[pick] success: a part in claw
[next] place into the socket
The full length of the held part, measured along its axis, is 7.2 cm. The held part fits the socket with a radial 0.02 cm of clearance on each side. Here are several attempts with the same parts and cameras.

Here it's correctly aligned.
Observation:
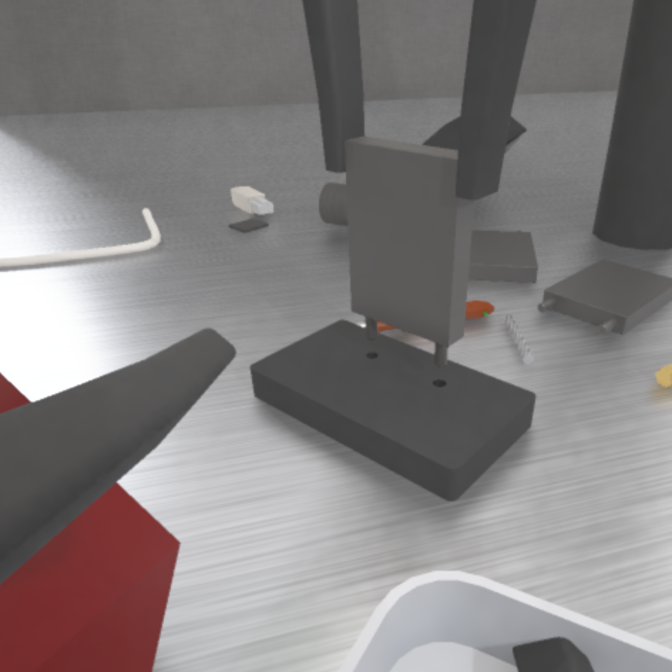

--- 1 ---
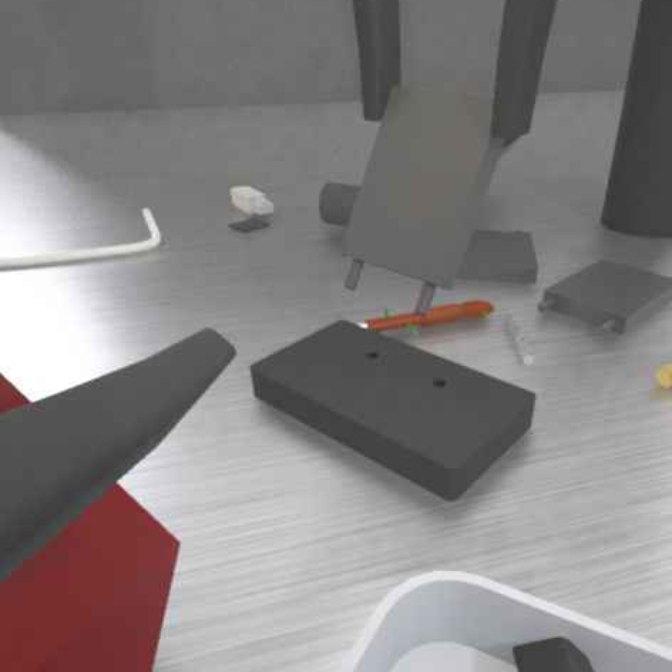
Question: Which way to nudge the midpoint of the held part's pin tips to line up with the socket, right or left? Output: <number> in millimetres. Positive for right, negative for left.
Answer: 8.0
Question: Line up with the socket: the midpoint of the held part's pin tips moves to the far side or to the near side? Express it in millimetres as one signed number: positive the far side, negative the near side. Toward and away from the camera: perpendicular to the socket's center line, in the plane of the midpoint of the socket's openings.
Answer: 0.4
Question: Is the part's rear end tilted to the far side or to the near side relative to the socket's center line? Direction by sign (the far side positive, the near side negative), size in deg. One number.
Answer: 23
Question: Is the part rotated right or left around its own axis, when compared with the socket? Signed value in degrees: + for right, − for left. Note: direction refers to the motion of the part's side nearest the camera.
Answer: 0
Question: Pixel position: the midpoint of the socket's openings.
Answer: (404, 368)
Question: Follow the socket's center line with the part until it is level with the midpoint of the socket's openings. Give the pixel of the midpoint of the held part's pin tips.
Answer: (383, 369)

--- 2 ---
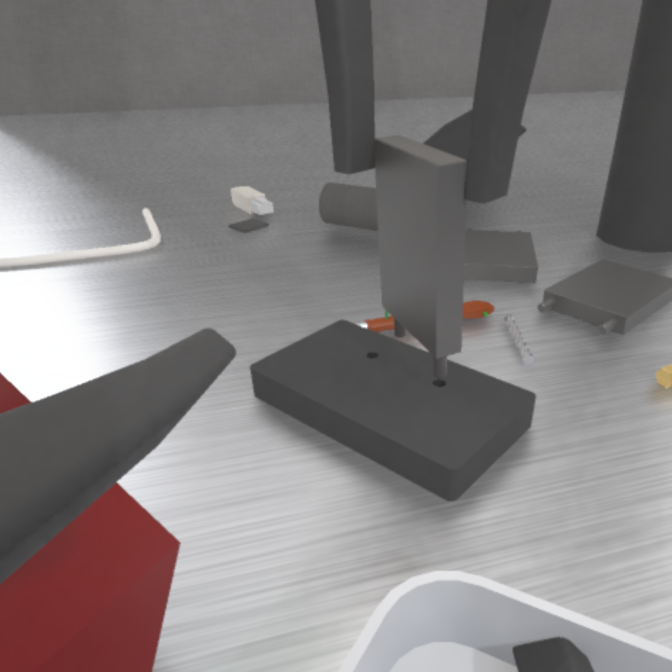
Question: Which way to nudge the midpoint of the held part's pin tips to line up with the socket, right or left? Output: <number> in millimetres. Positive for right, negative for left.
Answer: -5.4
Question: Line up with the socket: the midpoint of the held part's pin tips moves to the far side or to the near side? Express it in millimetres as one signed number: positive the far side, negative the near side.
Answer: 3.5
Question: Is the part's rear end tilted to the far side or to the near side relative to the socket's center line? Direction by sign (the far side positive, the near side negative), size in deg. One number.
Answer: -1
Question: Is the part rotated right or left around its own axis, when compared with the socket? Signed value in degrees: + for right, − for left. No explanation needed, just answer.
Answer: -27
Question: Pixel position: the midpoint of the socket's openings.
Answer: (404, 368)
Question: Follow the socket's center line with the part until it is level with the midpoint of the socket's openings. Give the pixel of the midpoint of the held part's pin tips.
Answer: (418, 373)

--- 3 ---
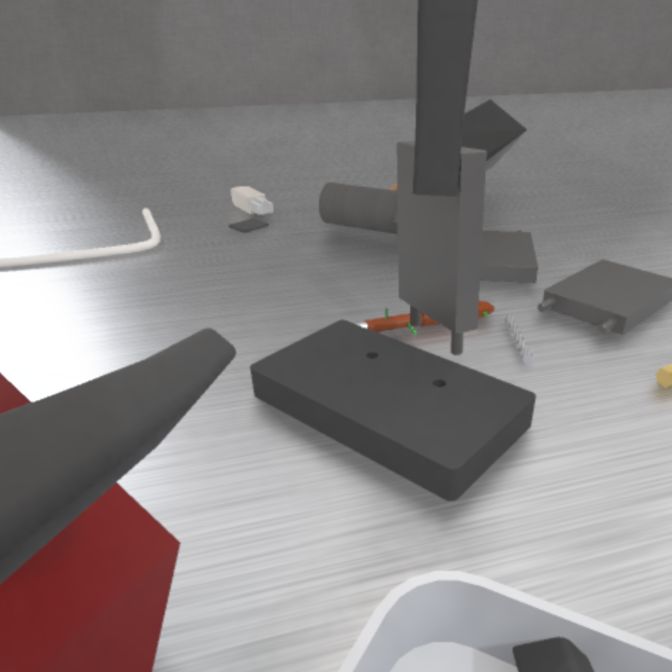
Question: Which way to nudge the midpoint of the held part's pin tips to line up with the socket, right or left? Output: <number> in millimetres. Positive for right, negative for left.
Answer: -11.6
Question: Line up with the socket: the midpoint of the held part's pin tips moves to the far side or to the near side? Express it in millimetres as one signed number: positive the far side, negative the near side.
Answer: -17.0
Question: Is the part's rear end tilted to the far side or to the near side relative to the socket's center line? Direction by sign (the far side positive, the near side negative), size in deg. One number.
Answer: 5
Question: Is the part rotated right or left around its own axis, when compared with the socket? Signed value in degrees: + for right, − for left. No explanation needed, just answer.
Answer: -24
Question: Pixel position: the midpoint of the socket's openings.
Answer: (404, 368)
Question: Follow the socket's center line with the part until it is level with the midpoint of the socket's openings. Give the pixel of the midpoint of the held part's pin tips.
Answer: (434, 348)

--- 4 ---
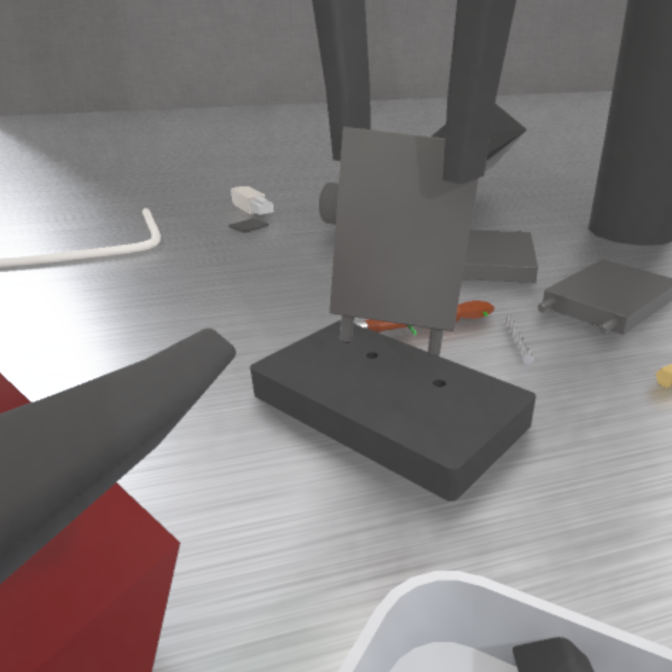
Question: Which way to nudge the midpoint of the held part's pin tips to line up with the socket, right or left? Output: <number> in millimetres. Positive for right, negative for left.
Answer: 5.7
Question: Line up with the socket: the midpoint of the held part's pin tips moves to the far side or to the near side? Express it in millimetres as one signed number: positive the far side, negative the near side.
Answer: 4.2
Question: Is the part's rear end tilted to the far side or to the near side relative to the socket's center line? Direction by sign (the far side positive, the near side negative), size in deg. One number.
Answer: 11
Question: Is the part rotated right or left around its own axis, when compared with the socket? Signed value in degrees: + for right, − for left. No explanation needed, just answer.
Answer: 30
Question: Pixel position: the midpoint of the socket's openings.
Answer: (404, 368)
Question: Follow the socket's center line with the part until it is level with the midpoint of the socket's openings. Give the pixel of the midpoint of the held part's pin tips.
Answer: (389, 374)

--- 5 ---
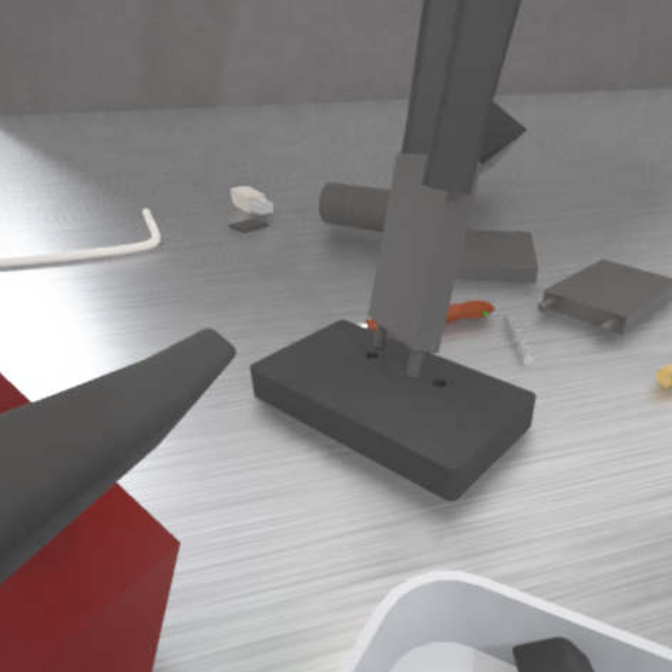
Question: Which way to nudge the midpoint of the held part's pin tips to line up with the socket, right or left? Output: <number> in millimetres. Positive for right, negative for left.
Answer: 3.7
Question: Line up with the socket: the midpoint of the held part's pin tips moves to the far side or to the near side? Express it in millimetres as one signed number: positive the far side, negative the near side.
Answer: 3.8
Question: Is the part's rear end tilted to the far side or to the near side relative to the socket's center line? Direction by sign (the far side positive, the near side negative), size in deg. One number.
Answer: 14
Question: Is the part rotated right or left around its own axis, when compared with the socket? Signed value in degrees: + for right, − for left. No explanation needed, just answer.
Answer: -30
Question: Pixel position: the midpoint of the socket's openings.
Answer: (404, 368)
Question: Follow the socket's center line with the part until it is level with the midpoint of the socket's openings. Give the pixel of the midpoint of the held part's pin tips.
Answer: (394, 373)

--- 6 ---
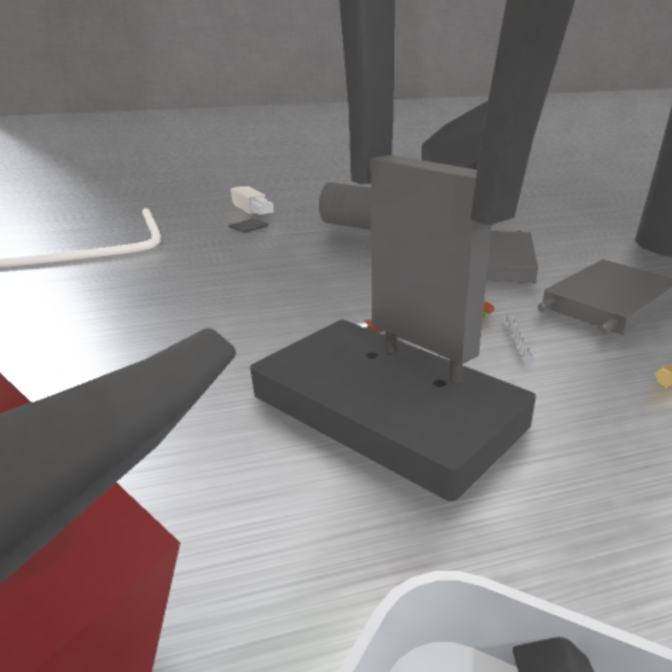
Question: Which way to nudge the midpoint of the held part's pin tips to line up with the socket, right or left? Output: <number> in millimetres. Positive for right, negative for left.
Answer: -6.5
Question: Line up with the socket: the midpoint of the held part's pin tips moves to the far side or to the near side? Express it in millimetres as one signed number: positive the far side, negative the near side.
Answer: 2.4
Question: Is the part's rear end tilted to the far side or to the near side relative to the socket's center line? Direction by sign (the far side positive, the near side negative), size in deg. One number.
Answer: 2
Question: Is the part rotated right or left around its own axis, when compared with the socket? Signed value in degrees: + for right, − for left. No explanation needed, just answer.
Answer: -6
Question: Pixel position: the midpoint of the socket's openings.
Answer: (404, 368)
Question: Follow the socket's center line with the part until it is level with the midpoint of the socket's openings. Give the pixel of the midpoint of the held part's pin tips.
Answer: (421, 372)

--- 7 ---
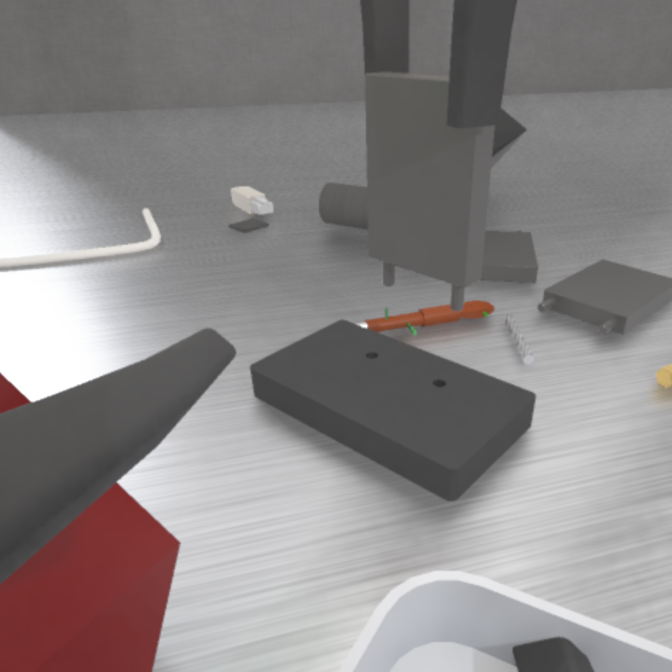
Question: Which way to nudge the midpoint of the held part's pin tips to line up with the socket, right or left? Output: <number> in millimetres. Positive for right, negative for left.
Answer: -5.7
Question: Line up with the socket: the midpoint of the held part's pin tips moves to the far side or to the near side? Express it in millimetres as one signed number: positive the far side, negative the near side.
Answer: -8.4
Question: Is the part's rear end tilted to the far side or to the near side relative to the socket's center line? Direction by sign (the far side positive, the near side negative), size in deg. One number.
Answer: 0
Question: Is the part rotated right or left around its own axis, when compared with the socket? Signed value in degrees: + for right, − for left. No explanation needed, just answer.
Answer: -3
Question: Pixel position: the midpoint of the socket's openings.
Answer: (404, 368)
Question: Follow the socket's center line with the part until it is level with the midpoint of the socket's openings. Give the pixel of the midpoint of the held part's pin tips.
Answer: (419, 358)
